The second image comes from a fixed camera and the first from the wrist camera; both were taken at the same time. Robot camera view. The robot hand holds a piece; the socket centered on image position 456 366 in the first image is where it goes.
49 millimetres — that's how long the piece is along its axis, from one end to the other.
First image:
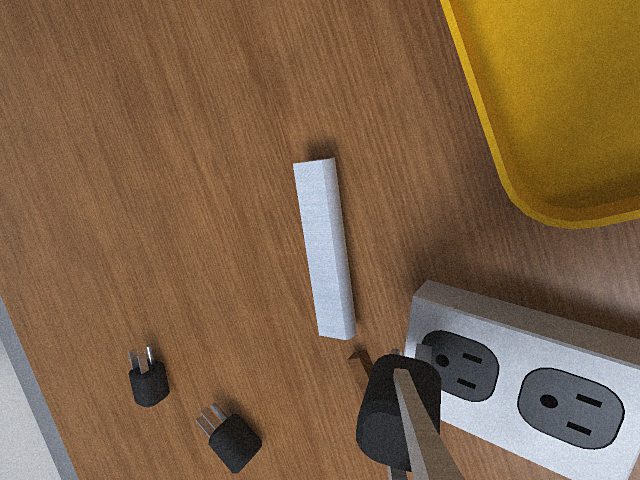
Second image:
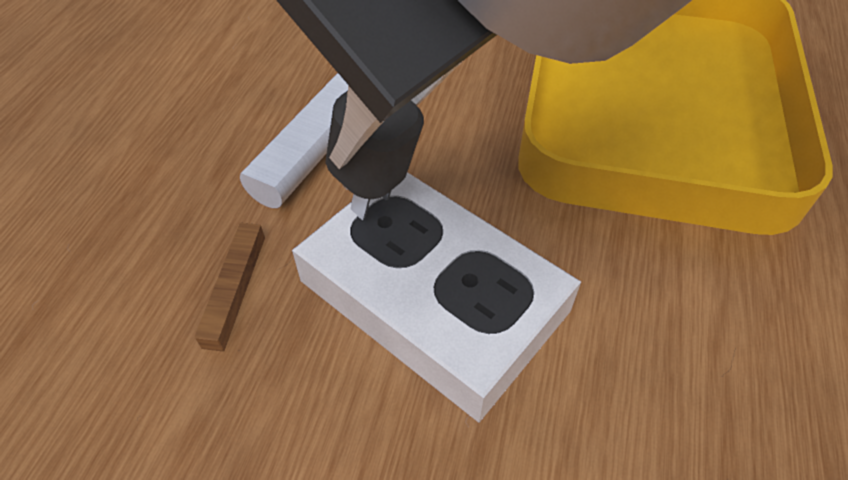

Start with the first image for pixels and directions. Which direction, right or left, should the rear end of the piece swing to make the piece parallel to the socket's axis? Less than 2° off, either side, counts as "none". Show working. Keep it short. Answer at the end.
Tip at (409, 356)
30 mm back along its center line: (401, 402)
If it were straight, that would be at (380, 397)
The difference has a component of 21.1 px right
At about 2.97 px/mm, that's 21.1 / 2.97 = 7.1 mm
Its rear end leans asin(7.1 / 30) = 14° that way, so its tip points left
Final answer: left
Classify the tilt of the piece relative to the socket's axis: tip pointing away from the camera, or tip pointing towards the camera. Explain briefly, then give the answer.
If it were straight, the piece would be seen about 38° from end-on
It's seen about 33° from end-on
Its rear end leans 38 - 33 = 5° towards the camera, so its tip points away from the camera
Final answer: away
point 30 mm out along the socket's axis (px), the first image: (434, 410)
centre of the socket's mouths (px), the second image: (396, 230)
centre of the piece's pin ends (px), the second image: (359, 195)
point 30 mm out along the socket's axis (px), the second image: (393, 173)
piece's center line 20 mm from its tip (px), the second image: (367, 164)
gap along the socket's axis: 5.6 mm
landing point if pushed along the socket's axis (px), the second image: (361, 205)
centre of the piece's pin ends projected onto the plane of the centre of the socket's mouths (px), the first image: (414, 349)
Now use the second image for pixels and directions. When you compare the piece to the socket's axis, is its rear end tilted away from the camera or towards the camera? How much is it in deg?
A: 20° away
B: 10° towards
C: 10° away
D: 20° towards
B
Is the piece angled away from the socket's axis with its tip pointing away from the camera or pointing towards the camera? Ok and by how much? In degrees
10° away
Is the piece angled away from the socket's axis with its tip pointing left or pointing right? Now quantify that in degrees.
11° left
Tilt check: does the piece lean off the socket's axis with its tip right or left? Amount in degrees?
11° left
